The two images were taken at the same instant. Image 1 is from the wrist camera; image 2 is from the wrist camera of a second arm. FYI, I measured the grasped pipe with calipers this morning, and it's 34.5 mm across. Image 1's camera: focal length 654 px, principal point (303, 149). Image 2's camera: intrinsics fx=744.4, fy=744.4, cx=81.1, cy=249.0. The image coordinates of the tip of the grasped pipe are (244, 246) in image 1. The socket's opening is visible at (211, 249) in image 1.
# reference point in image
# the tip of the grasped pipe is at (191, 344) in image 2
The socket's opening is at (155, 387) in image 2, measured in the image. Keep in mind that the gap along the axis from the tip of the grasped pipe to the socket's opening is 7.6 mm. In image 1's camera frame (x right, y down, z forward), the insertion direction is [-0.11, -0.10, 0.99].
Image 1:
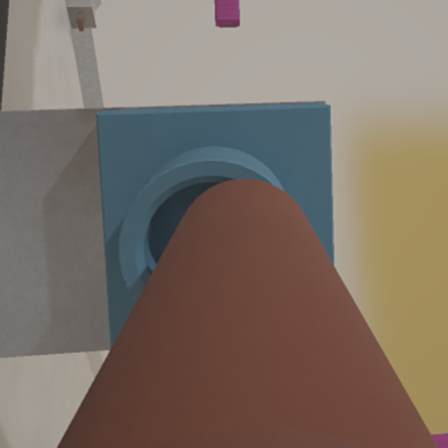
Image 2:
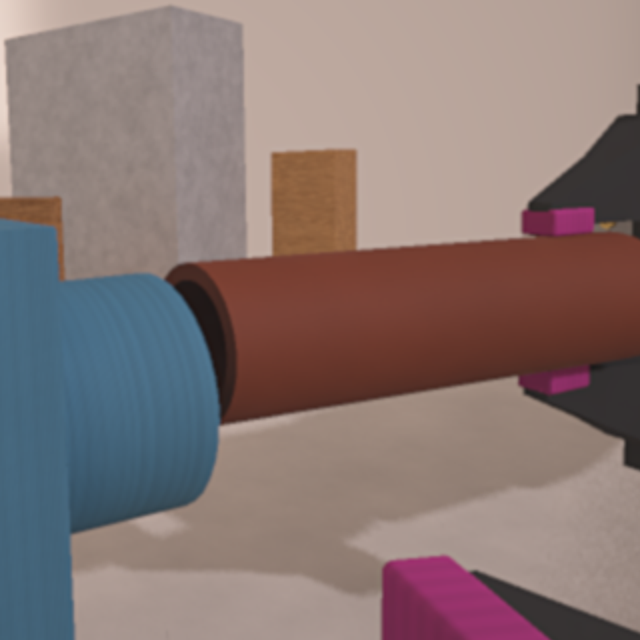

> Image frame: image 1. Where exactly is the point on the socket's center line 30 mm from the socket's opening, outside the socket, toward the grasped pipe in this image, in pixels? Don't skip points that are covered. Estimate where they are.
(207, 284)
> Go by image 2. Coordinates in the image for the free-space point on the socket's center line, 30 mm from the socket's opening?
(271, 366)
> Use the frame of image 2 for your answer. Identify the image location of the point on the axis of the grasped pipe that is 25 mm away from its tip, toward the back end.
(290, 332)
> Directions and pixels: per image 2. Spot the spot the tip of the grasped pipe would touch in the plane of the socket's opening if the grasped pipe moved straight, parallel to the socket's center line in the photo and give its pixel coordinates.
(159, 349)
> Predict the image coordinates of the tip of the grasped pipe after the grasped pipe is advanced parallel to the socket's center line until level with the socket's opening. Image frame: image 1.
(243, 239)
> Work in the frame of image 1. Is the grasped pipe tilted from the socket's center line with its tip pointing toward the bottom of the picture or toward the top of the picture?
Down
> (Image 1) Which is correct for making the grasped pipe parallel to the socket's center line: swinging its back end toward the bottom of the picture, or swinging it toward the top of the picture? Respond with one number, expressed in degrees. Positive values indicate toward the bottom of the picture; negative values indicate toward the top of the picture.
2
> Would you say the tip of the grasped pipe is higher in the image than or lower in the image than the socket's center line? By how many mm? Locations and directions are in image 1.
2.7 mm higher
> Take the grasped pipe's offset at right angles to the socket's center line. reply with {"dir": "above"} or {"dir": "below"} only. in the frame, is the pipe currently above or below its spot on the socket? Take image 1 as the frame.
{"dir": "above"}
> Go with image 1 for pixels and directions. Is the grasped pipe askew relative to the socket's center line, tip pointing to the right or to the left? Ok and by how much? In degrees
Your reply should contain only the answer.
1° right
